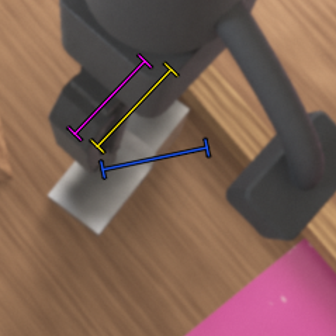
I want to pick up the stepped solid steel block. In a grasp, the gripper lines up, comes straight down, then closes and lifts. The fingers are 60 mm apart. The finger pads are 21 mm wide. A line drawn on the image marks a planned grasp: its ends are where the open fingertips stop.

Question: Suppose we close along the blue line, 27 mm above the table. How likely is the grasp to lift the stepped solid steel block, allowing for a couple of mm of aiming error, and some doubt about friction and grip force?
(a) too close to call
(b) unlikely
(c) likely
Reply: b
